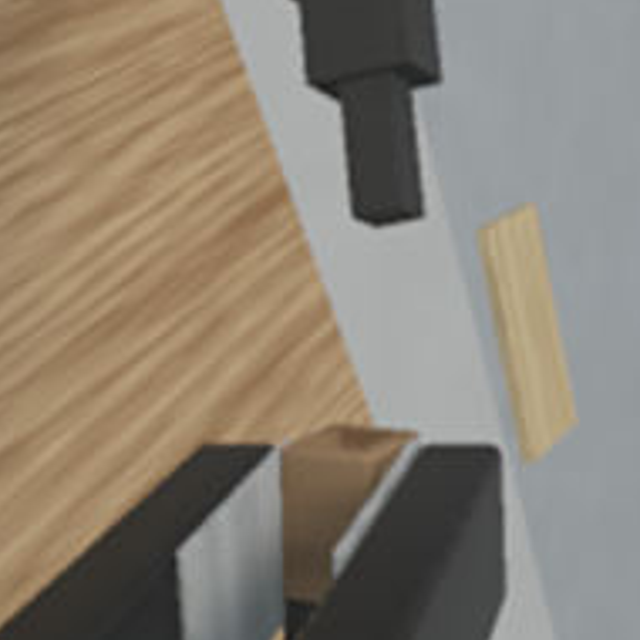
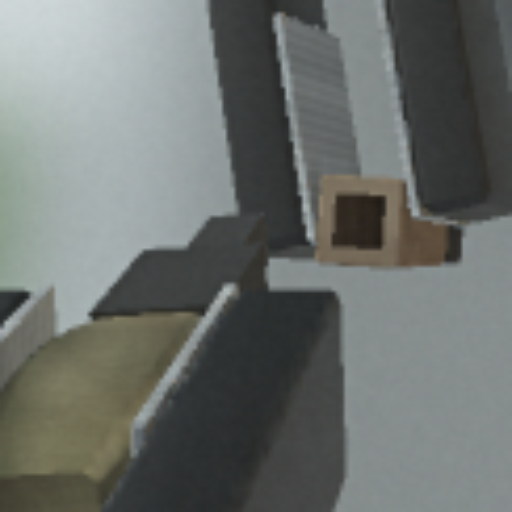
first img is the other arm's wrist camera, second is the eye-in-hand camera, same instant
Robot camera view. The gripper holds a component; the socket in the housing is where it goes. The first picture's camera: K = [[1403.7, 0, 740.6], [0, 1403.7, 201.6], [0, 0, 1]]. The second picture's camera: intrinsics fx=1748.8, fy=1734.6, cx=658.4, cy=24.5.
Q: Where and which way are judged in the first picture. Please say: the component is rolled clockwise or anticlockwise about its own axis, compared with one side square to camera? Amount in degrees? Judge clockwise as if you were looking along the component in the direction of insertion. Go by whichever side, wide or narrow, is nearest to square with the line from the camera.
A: Unclear from this view: probably between 49.0 degrees clockwise and 21.0 degrees clockwise. A closer look or another angle would help.

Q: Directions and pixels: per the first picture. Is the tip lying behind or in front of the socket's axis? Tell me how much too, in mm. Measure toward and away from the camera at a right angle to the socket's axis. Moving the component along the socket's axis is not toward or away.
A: 0 mm

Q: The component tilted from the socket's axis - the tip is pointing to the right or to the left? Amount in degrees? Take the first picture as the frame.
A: right, 4.4 degrees

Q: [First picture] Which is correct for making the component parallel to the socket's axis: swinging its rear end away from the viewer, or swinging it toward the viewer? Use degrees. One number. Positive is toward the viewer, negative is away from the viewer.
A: 22.1

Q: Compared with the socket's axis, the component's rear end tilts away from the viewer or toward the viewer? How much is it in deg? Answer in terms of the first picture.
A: away, 22.1 degrees
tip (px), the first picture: (389, 219)
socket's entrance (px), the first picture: (351, 439)
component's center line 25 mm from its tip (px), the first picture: (368, 14)
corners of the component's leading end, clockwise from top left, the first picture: (350, 219), (402, 208), (426, 219), (376, 229)
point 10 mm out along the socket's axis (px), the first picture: (350, 353)
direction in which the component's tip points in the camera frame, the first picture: [0.15, 0.96, -0.23]
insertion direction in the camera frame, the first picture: [-0.02, 0.99, 0.11]
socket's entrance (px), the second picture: (358, 221)
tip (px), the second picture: (240, 239)
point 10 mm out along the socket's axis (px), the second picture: (327, 221)
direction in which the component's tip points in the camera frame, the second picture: [-0.02, -0.19, 0.98]
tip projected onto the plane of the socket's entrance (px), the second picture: (330, 237)
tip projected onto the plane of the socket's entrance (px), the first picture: (391, 437)

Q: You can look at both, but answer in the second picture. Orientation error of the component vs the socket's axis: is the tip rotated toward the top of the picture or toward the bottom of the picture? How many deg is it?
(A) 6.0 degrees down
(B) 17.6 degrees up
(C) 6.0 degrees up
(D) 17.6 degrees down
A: B

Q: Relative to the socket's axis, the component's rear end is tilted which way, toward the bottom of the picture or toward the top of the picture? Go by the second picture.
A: down
